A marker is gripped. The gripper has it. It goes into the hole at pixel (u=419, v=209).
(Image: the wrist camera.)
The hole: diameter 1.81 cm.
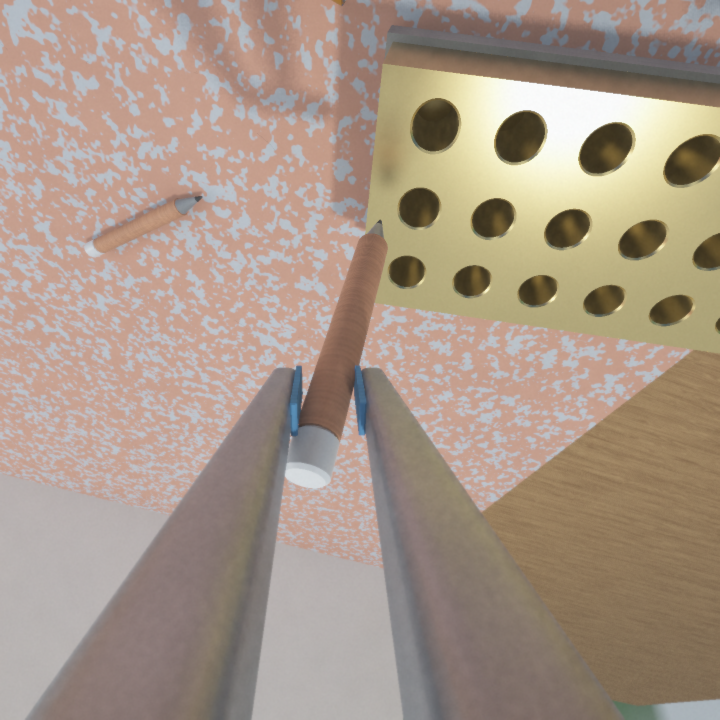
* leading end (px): (380,220)
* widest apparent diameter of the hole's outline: 41 px
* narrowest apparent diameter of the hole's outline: 38 px
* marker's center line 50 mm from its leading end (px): (357,298)
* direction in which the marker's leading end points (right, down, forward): [0.18, -0.74, 0.64]
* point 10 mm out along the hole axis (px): (418,219)
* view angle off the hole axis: 24 degrees
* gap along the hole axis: 18.9 mm

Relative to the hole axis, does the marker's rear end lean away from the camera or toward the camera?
away

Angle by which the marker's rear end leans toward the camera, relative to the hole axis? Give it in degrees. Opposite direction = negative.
-5

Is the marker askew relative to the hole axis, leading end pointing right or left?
right

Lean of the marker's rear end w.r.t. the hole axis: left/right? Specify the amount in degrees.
left, 3 degrees

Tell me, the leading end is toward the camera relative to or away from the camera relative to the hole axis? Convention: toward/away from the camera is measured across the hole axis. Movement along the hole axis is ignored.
toward

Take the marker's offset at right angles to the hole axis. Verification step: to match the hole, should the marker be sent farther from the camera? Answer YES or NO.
YES

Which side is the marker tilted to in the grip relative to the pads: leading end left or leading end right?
right

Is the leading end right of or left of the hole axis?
left

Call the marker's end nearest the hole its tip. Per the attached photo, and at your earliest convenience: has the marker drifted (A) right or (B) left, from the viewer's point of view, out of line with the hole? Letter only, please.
B
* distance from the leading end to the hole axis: 16.2 mm
